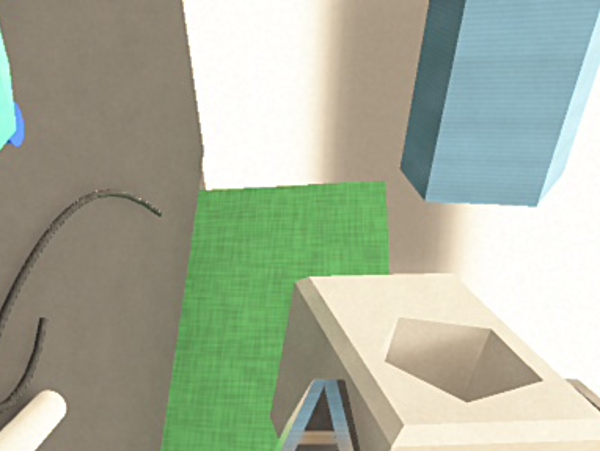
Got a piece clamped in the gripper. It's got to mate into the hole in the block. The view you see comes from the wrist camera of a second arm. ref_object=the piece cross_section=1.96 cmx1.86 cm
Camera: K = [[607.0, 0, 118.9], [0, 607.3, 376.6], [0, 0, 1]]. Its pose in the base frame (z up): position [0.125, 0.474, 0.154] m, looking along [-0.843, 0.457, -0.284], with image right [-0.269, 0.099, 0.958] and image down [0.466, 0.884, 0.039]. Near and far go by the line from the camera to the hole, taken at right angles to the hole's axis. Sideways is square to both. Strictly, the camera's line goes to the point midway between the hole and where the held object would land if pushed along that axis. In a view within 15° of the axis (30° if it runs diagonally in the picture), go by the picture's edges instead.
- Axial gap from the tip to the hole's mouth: 24.2 mm
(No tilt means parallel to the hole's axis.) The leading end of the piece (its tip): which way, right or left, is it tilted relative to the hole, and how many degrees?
Right, 4°
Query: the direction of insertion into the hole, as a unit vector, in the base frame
[-0.13, 0.98, -0.13]
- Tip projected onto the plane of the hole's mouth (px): (424, 335)
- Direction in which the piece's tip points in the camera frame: [0.10, 0.79, 0.60]
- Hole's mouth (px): (453, 354)
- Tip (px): (478, 180)
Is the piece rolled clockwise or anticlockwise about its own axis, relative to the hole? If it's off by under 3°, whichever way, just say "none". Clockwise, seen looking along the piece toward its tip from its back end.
Anticlockwise
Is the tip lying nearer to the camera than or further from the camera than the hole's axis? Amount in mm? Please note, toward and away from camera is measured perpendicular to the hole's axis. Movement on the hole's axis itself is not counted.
Further, 3.5 mm
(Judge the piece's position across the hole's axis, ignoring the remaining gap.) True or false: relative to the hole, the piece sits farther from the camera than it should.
True
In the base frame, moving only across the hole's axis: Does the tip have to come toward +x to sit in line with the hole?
Yes
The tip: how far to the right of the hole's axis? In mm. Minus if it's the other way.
-4.7
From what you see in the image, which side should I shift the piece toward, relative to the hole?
The right
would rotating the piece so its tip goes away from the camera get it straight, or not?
no
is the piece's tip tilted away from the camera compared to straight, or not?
yes
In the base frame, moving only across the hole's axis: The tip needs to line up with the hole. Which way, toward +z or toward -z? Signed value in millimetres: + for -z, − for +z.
-3.4
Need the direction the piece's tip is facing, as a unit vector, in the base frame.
[-0.16, 0.99, -0.04]
